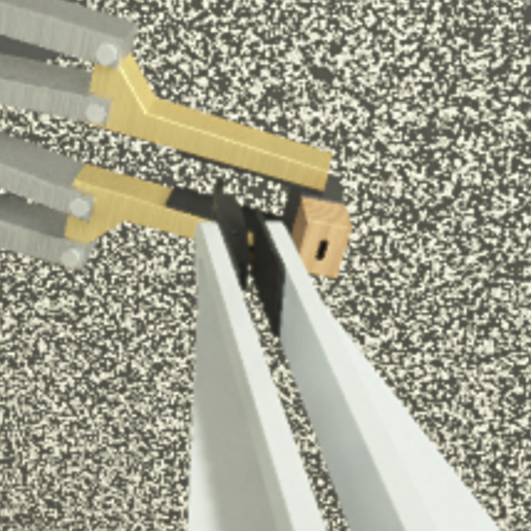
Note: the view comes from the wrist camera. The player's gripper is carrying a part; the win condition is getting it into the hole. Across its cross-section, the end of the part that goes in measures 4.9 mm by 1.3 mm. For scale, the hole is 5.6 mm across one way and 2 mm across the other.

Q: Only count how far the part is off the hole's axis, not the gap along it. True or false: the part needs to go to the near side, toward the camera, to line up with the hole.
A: False

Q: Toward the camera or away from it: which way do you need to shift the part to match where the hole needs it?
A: Away

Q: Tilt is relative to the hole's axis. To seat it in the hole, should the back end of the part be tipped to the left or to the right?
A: left

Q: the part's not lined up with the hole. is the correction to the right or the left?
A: to the right

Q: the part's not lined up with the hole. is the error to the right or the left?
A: to the left
